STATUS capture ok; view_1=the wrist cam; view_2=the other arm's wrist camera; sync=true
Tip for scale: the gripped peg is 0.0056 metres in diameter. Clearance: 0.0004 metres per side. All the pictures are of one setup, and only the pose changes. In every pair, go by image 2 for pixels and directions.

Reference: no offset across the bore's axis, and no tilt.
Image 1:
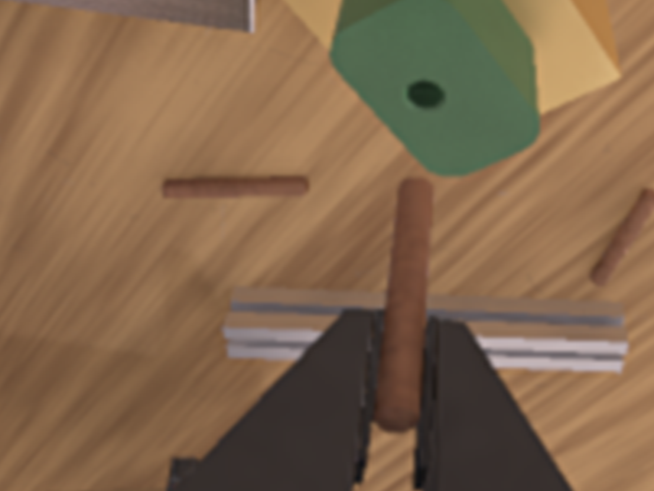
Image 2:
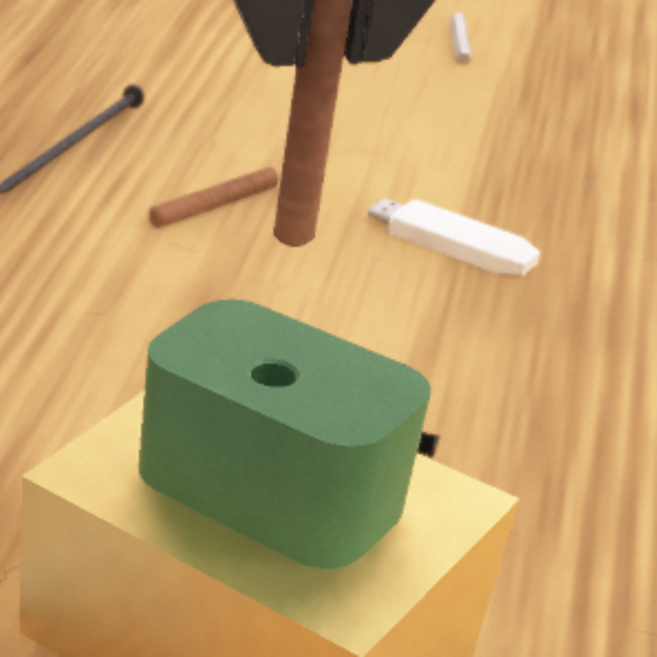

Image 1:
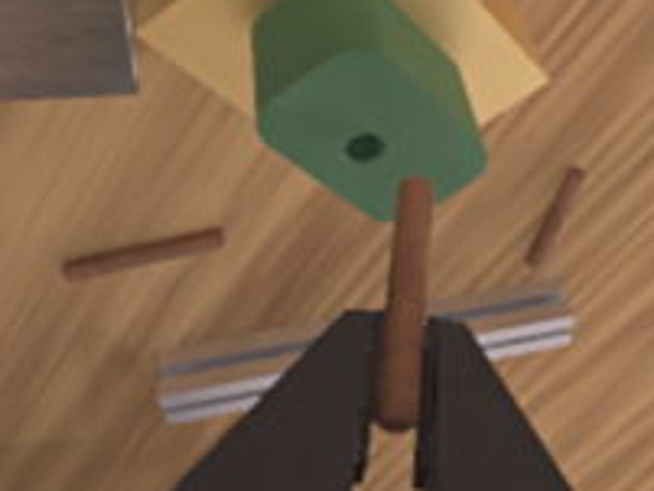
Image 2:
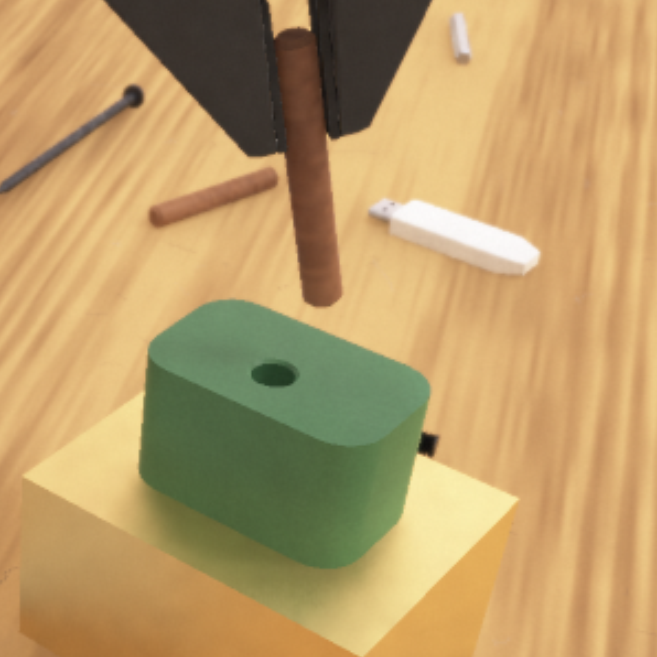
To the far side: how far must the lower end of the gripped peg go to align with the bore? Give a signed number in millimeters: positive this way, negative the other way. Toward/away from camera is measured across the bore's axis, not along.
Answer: -4.3
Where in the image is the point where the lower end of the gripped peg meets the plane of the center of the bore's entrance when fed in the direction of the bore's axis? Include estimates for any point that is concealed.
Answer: (313, 361)
